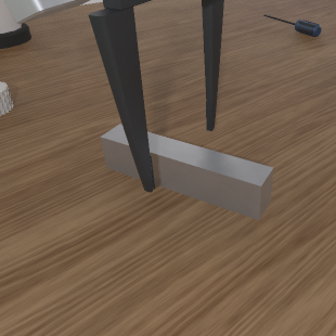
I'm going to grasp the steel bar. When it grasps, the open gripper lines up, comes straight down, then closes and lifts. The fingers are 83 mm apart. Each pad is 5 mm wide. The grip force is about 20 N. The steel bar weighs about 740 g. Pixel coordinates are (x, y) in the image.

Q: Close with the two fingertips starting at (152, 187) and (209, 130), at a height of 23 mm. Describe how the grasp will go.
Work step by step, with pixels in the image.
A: Way in: clear.
The fingers overlap it by 8 mm from their tips.
Width at the pads: 22 mm
Once gripped, the pads press on it head-on.
Weight: about 740 g
Center of mass: (183, 167), 1 mm horizontally from the middle of where it's gripped
The pads can hold that.
Answer: It's held firmly, and lifts cleanly.
